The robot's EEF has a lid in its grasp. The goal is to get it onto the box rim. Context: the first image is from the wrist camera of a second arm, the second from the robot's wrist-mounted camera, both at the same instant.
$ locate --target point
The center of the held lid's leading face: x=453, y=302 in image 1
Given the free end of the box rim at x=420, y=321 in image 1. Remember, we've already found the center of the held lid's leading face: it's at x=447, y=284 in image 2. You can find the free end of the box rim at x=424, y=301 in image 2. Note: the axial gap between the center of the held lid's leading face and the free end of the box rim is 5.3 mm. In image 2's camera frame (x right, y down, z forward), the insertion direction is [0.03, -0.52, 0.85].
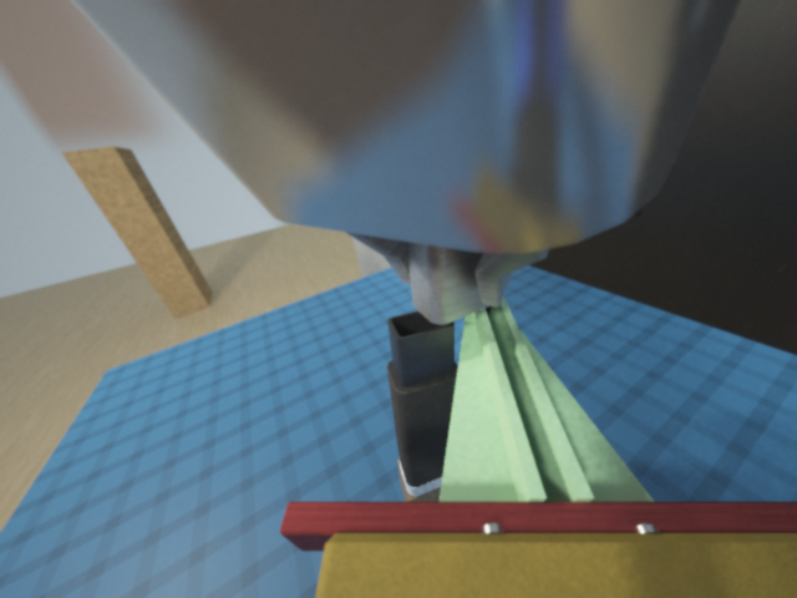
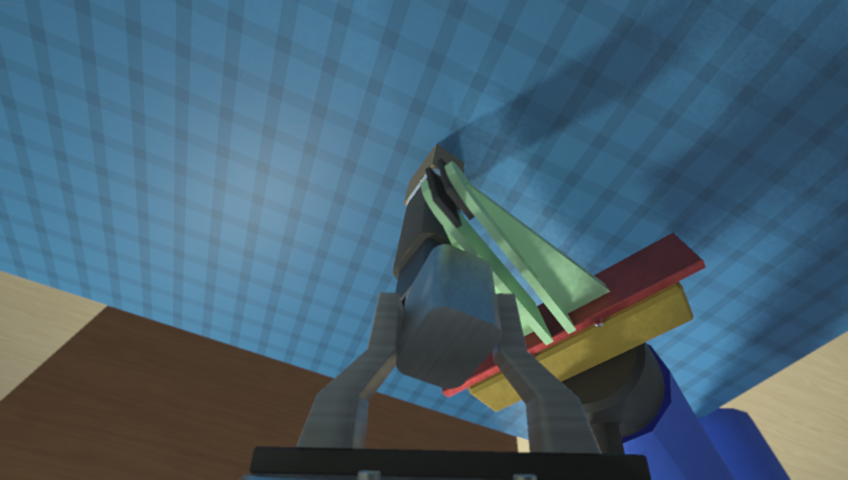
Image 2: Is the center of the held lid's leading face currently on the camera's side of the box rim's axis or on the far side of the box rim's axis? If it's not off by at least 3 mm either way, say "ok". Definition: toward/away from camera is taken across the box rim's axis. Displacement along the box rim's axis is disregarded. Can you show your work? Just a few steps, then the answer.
Image 2: leading end at x=447, y=284, box rim at x=424, y=301
Image 1: leading end at x=453, y=302, box rim at x=420, y=321
Let g be the gap along the axis, d the offset away from image 2's camera, and s the offset to the right in image 2
s ≈ 8.2 mm
In image 2 it looks -6.5 mm out along the axis: 0.64 g + 0.77 d - 0.03 s = -6.5
In image 1 it looks 7.0 mm out along the axis: 0.83 g - 0.44 d - 0.34 s = 7.0
Solving: g = 5.2 mm, d = -12.4 mm
Final answer: camera's side
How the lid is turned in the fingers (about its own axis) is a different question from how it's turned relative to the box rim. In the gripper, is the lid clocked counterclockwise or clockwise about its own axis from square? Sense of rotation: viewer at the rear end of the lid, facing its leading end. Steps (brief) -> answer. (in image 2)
Across its leading end, its midline runs from x=419, y=272 to x=475, y=295
Square in the fingers, that would run from x=416, y=283 to x=479, y=284
So it's rolled about 27° clockwise
Final answer: clockwise
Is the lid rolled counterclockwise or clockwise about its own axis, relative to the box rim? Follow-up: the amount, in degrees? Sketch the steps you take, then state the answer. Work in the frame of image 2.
Across its leading end, its midline runs from x=419, y=272 to x=475, y=295
Matched to the box rim, that would run from x=421, y=268 to x=472, y=298
So it's rolled about 9° counterclockwise
Final answer: counterclockwise, 9 deg
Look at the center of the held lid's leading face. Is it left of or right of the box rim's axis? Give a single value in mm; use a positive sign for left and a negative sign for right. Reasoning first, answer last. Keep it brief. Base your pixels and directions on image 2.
Leading end at x=447, y=284, box rim at x=424, y=301
Gap along the axis ≈ 5.3 mm
Pushed straight on, it lands at x=447, y=275
Its miss has a component of 22.0 px right
Scale that way ≈ 2.7 px/mm
Offset = 22.0 / 2.7 = 8.1 mm
Final answer: -8.1
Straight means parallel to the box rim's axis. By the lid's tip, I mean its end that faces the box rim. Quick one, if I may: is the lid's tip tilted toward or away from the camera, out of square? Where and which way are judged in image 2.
Toward
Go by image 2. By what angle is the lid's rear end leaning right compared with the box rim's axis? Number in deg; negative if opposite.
-1
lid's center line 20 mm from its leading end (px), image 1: x=452, y=256
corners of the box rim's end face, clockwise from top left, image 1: x=386, y=318, x=439, y=305, x=457, y=325, x=396, y=340
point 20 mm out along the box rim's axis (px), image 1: x=417, y=276
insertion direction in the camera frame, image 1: [0.06, 0.89, 0.46]
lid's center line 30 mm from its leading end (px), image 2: x=446, y=350
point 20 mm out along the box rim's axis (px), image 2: x=421, y=339
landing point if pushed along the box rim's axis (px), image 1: x=453, y=313
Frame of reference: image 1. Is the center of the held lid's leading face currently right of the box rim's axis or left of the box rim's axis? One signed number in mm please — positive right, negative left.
13.7
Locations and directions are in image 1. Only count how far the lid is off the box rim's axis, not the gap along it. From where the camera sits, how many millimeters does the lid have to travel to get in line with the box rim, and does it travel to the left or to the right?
13.7 mm, to the left
